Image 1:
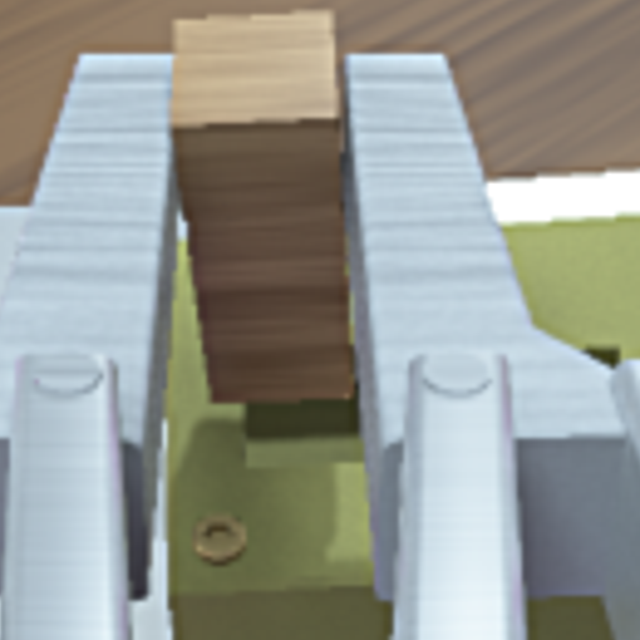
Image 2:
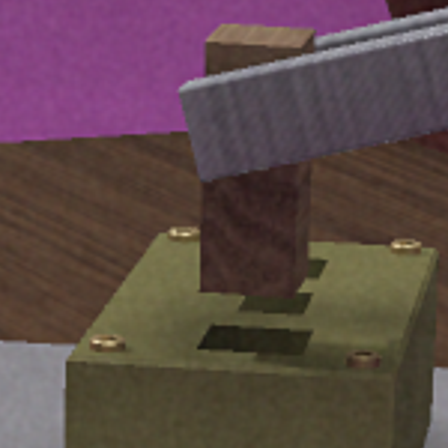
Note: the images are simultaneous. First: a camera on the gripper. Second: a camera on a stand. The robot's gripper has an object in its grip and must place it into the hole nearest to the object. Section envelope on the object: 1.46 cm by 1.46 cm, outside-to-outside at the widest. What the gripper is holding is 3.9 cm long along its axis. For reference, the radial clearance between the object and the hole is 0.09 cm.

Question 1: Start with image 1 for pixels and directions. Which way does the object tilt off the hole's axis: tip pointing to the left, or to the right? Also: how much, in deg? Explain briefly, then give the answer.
Tip at [281, 346]
30 mm back along its center line: [260, 138]
If it were straight, that would be at [273, 138]
The difference has a component of 13.1 px to the left
At about 10.77 px/mm, that's 13.1 / 10.77 = 1.2 mm
Its top leans asin(1.2 / 30) = 2° that way, so its tip points to the right
So: 2 degrees right

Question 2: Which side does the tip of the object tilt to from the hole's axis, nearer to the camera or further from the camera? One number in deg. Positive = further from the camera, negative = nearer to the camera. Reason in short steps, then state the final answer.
Tip at [281, 346]
30 mm back along its center line: [260, 138]
If it were straight, that would be at [273, 138]
The difference has a component of 0.2 px nearer to the camera
At about 7.31 px/mm, that's 0.2 / 7.31 = 0.0 mm
Its top leans asin(0.0 / 30) = 0° that way
So: 0

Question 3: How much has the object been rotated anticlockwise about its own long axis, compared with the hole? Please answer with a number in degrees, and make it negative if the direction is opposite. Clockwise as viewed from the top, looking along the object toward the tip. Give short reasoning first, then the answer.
Across its tip, its midline runs from [211, 349] to [351, 343]
Matched to the hole, that would run from [211, 351] to [351, 341]
So it's rolled about 2° clockwise
So: -2

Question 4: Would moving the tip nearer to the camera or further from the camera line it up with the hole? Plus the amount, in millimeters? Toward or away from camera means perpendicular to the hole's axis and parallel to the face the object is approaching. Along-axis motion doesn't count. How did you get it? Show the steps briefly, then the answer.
Image 1: tip at [281, 346], hole at [318, 404]
Image 2: tip at [254, 282], hole at [255, 339]
Let g be the gap along the axis, d the offset away from image 1's camera, and s the offset to the right in image 1
s ≈ -3.8 mm
In image 1 it looks 6.1 mm out along the axis: 0.62 g + 0.78 d + 0.01 s = 6.1
In image 2 it looks 8.8 mm out along the axis: 0.97 g + 0.04 d + 0.24 s = 8.8
Solving: g = 10.0 mm, d = -0.1 mm
So: 0.1 mm further
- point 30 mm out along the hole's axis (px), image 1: [315, 211]
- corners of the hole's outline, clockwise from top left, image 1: [240, 351], [387, 343], [401, 459], [245, 468]
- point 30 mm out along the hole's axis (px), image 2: [262, 151]
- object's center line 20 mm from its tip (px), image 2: [257, 156]
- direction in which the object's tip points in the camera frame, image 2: [-0.04, 0.96, 0.27]
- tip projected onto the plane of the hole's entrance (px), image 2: [252, 345]
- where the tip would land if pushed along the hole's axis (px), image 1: [283, 405]
